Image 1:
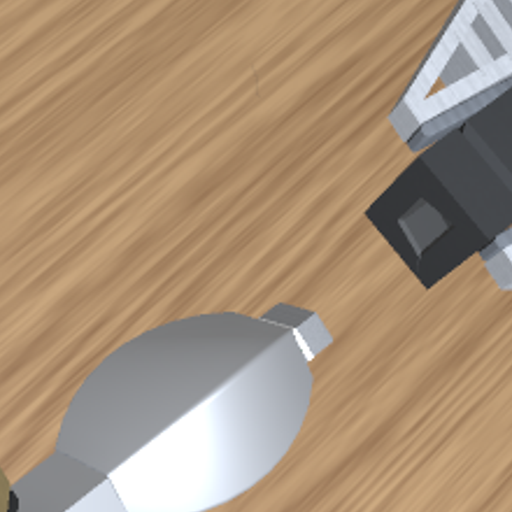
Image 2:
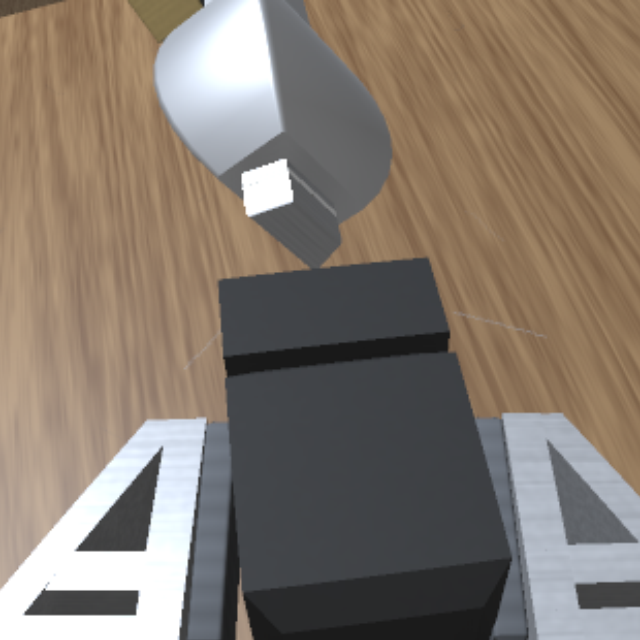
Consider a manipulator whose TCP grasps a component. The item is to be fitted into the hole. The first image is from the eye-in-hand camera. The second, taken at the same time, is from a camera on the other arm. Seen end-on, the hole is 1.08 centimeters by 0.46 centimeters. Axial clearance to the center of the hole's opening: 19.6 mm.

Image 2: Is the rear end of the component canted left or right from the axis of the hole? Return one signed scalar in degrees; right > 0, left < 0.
-1

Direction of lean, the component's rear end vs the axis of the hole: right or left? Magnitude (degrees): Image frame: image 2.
left, 1°

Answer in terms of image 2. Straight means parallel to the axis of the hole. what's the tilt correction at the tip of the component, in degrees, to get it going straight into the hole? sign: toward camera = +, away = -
+3°

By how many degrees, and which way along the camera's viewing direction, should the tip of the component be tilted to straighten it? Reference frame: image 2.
3° toward the camera

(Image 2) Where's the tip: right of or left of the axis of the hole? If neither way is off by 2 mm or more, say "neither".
neither

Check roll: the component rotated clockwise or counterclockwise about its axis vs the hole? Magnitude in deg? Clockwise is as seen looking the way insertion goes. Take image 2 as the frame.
clockwise, 35°

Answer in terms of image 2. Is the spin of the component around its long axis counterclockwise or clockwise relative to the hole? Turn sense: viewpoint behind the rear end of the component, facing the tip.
clockwise

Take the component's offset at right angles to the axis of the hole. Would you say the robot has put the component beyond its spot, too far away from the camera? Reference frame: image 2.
Yes

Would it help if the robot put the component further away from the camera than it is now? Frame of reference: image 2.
No

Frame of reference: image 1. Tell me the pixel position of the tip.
(303, 319)

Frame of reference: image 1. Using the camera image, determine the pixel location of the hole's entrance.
(423, 225)

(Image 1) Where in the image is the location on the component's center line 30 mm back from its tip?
(125, 459)

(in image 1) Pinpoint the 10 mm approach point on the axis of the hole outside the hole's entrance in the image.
(366, 268)

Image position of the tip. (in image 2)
(300, 234)

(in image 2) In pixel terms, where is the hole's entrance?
(328, 372)

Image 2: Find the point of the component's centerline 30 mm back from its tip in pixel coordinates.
(266, 53)

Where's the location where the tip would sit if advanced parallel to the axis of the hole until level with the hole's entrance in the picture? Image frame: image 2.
(328, 404)

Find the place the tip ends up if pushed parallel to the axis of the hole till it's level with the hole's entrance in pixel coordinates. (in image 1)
(413, 236)
